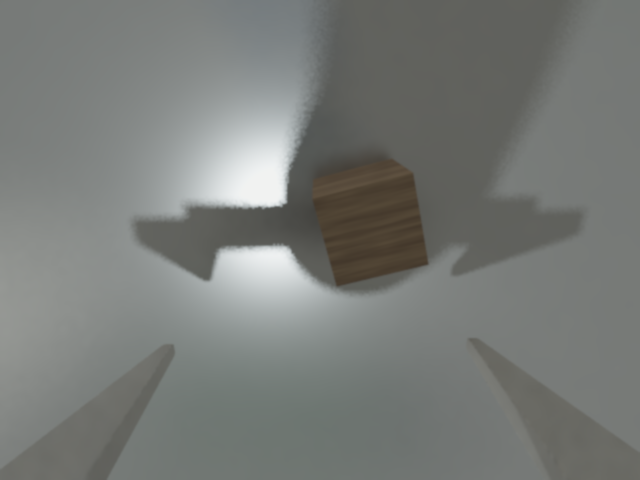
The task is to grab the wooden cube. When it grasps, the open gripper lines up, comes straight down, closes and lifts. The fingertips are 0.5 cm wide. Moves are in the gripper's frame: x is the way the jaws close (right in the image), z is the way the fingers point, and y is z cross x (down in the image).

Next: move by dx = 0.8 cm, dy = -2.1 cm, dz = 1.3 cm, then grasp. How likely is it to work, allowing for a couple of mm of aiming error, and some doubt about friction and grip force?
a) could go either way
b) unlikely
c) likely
b

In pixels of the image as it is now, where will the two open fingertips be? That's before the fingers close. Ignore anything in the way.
(202, 274) and (482, 269)
